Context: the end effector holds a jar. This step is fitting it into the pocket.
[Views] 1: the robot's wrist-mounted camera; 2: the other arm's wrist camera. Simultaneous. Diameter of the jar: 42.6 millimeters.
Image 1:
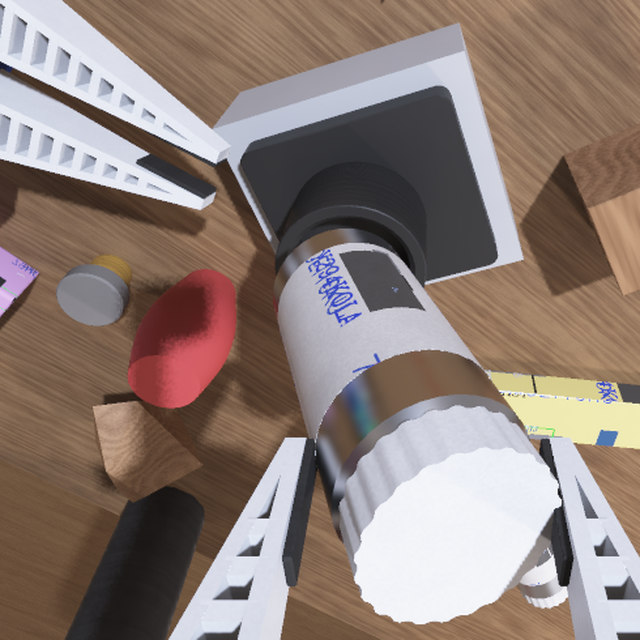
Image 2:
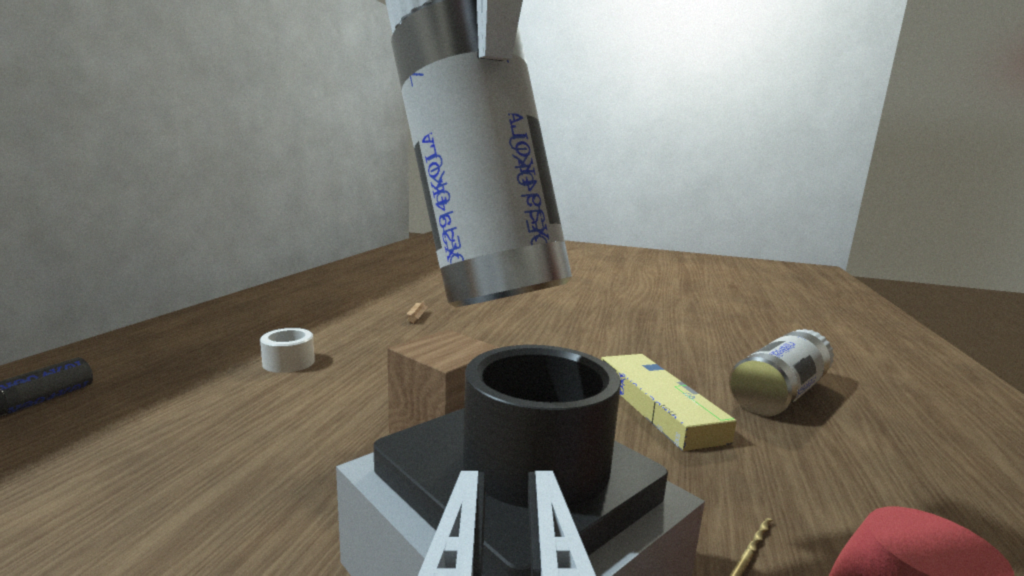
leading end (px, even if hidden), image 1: (339, 288)
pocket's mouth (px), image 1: (350, 272)
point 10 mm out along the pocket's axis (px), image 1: (348, 288)
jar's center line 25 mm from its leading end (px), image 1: (358, 326)
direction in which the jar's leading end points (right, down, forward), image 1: [-0.33, -0.36, 0.87]
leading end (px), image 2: (511, 295)
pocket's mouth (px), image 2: (542, 372)
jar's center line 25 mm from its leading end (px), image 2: (495, 222)
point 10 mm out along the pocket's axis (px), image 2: (544, 346)
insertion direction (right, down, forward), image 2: [-0.05, 0.96, 0.28]
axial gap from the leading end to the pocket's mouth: 30 mm
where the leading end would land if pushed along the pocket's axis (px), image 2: (506, 376)
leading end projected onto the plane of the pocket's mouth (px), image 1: (349, 239)
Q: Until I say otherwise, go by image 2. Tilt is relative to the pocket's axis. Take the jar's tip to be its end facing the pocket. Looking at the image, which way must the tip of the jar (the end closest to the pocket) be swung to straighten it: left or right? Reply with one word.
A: left
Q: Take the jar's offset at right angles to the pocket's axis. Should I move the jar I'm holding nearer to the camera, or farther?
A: I should move it farther.
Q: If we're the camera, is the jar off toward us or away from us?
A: toward us
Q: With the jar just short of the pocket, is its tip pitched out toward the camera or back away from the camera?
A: Out toward the camera
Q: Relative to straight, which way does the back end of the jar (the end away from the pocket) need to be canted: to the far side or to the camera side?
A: Camera side
